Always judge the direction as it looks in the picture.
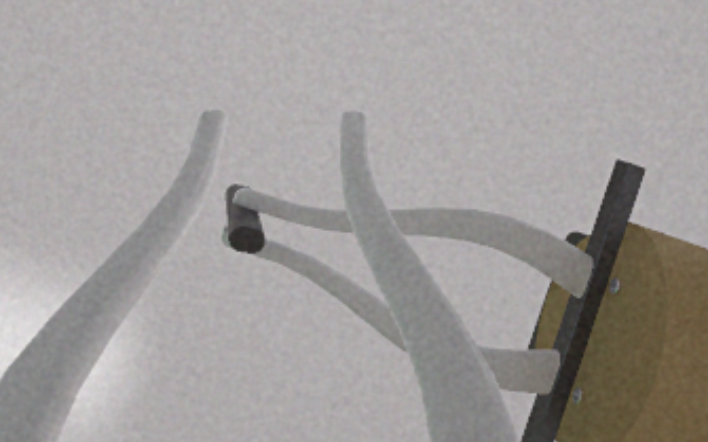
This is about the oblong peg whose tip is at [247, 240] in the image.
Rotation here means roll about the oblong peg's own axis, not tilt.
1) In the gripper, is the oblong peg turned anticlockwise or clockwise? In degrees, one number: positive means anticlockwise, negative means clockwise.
8
